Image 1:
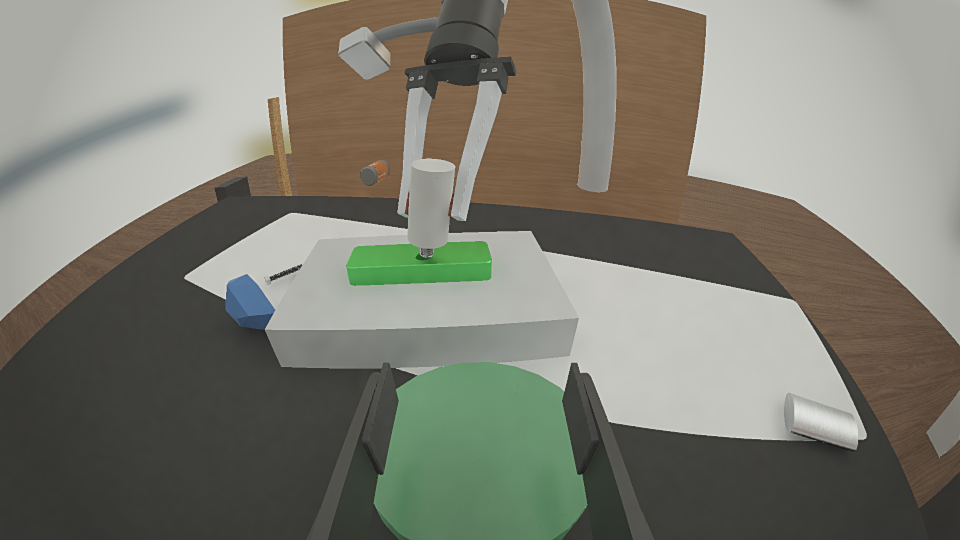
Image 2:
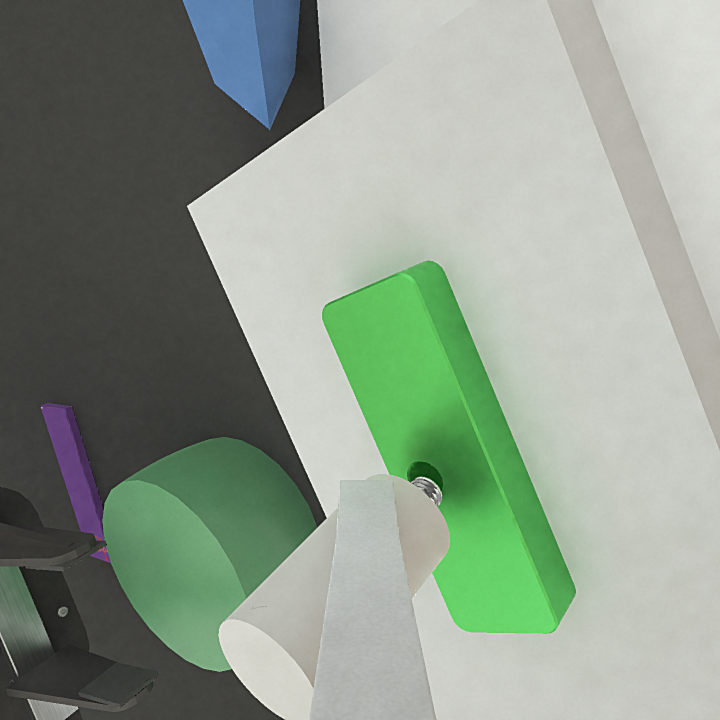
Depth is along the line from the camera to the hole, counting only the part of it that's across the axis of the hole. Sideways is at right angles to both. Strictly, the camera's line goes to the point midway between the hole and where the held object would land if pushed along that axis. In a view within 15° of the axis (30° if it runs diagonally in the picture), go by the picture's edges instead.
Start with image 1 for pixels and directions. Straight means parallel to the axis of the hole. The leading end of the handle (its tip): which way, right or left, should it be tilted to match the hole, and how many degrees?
Right, 6°
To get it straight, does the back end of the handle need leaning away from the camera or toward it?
Away from the camera
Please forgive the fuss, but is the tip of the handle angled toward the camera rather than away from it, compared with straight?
No
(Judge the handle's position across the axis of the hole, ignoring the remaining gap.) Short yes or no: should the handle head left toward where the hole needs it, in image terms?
Yes
